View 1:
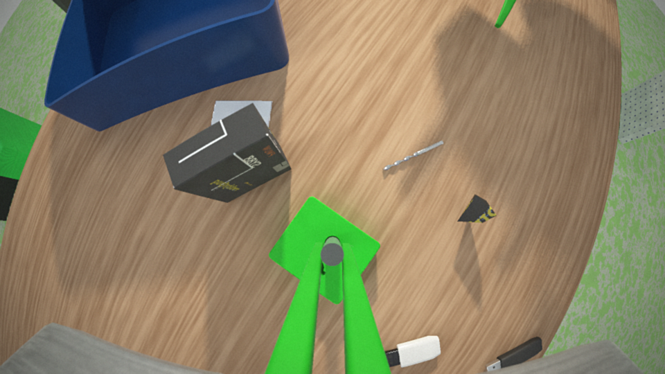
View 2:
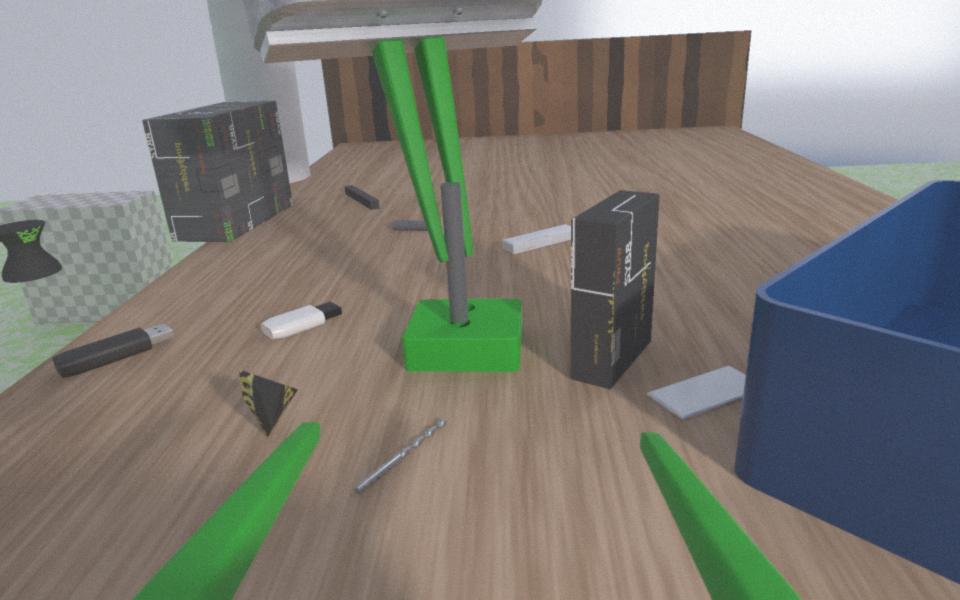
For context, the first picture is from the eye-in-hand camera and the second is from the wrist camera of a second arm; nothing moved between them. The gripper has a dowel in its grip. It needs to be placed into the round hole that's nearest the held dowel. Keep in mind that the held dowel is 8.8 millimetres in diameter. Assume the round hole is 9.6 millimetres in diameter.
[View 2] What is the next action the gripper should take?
It's lined up and straight, so guide it straight in.
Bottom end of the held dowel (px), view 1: x=332, y=244
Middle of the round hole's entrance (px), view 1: x=332, y=243
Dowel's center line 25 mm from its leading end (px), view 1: x=332, y=247
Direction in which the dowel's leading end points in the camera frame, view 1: [0.00, 0.14, 0.99]
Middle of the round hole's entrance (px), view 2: x=460, y=323
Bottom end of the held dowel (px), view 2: x=459, y=319
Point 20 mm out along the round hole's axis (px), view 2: x=457, y=283
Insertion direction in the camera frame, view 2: [0.05, 0.92, 0.39]
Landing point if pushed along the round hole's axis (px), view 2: x=459, y=323
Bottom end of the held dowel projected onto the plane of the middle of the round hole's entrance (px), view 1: x=332, y=244
